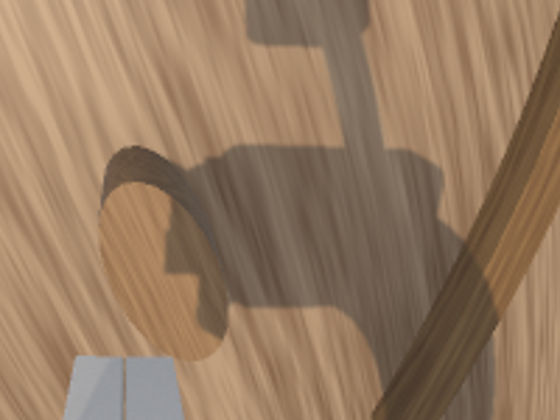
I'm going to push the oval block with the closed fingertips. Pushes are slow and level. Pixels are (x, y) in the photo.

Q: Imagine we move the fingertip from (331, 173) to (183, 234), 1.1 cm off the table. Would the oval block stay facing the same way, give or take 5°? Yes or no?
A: Yes

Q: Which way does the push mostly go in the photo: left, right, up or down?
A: left
